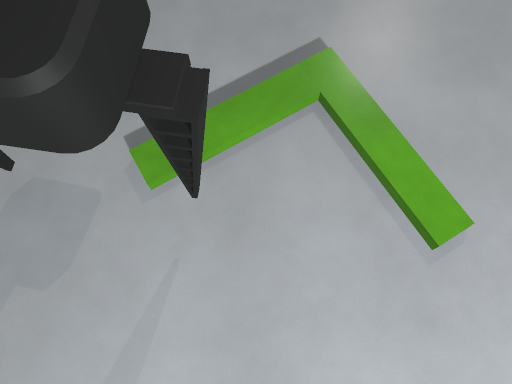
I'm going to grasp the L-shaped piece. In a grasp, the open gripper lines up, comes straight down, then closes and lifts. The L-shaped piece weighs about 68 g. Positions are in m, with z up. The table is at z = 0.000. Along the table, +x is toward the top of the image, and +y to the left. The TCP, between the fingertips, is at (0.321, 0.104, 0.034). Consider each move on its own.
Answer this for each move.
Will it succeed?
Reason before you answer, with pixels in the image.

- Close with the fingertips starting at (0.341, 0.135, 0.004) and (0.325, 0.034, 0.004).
Open fingertips: (73, 168) and (232, 190)
Their height above the table: 0.004 m
Way in: clear.
The fingers overlap it by 0.006 m from their tips.
They meet a corner or a slope.
That's too steep for friction to hold.
Answer: No

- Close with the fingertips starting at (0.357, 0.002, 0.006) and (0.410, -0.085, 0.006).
Open fingertips: (283, 143) and (409, 73)
Their height above the table: 0.006 m
Way in: clear.
The fingers overlap it by 0.004 m from their tips.
Width at the pads: 0.026 m
Once gripped, the pads press on it head-on.
Weight: about 68 g
Center of mass: (307, 133), 0.036 m horizontally from the middle of where it's gripped
The pads can hold that.
Answer: Yes

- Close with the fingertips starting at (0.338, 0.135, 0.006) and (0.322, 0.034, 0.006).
Open fingertips: (72, 172) and (232, 195)
Their height above the table: 0.006 m
Way in: clear.
The fingers overlap it by 0.005 m from their tips.
They only catch its edge, so the first finger pushes it aside.
Answer: No

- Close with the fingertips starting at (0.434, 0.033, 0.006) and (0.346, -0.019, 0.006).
Open fingertips: (237, 45) and (317, 158)
Their height above the table: 0.006 m
Way in: clear.
The fingers overlap it by 0.004 m from their tips.
Width at the pads: 0.026 m
Once gripped, the pads press on it head-on.
Weight: about 68 g
Center of mass: (307, 133), 0.033 m horizontally from the middle of where it's gripped
The pads can hold that.
Answer: Yes

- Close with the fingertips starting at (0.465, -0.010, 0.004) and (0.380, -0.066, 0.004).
Open fingertips: (296, 12) and (384, 113)
Their height above the table: 0.004 m
Way in: clear.
The fingers overlap it by 0.006 m from their tips.
They only catch its edge, so the first finger pushes it aside.
Answer: No

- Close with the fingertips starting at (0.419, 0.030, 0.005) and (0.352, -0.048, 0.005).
Open fingertips: (241, 64) and (361, 150)
Their height above the table: 0.005 m
Way in: a finger hits the L-shaped piece at (368, 146).
Answer: No
